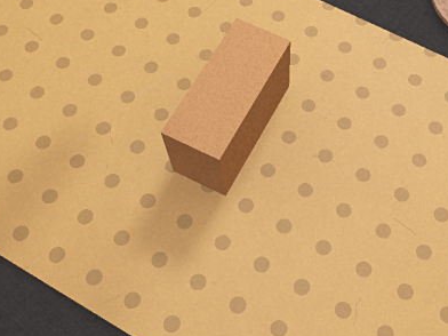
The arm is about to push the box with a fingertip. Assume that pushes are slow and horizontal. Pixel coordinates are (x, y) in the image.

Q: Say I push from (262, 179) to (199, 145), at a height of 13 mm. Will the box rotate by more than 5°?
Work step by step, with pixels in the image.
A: In the image, it goes mostly left.
The center of mass is at (231, 107). Projected to the push's height, it's at (232, 118).
The push's line passes below the center of mass.
Pushing left, below the center of mass, turns it clockwise.
Answer: Yes
